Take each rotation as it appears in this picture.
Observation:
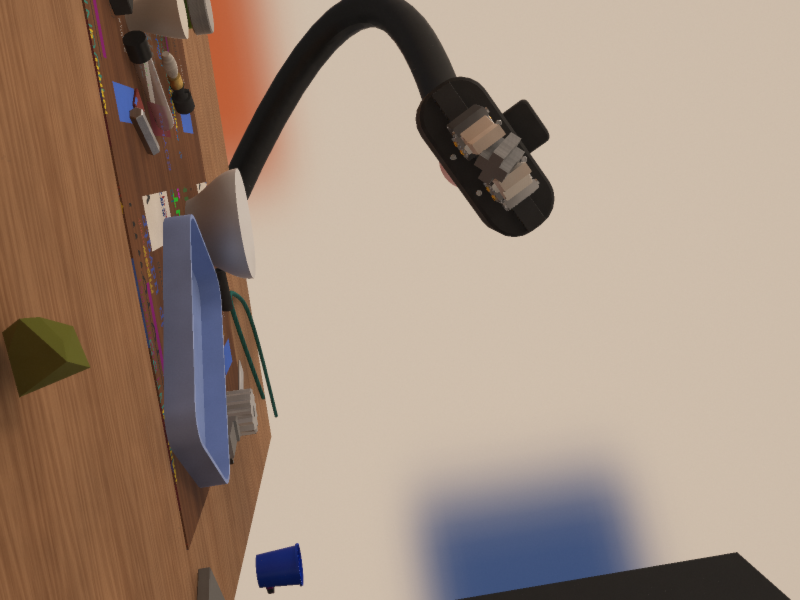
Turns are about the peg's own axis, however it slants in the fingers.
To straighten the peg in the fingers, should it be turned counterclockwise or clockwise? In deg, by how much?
clockwise, 24°
